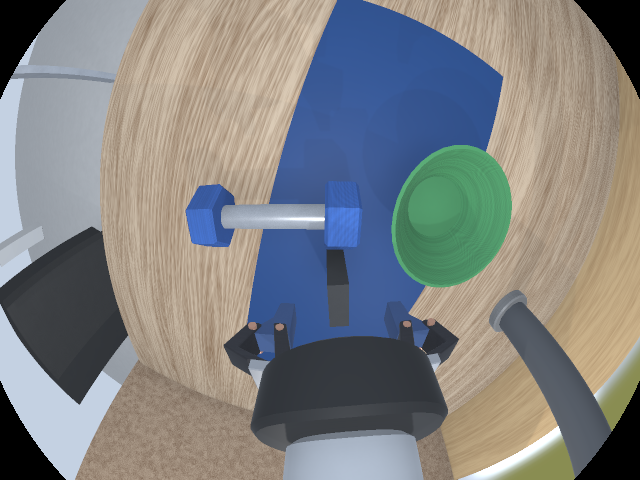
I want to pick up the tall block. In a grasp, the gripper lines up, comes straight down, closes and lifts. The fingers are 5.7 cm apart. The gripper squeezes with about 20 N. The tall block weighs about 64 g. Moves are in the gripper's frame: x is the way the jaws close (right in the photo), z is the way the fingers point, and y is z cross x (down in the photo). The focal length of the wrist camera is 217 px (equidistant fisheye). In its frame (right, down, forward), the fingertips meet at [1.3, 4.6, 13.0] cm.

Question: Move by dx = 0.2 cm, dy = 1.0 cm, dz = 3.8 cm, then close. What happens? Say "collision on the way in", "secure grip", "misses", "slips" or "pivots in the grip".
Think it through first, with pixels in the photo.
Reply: Open fingertips: [304, 289] and [375, 288]
Their height above the table: 8.6 cm
Way in: clear.
Between the pads: nothing. They close 0.3 cm short of it.
Answer: misses

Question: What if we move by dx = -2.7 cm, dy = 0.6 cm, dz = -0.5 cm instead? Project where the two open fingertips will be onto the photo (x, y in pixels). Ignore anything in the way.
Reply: [254, 322] and [343, 325]

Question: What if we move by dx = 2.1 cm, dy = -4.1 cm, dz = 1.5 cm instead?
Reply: [329, 243] and [419, 242]
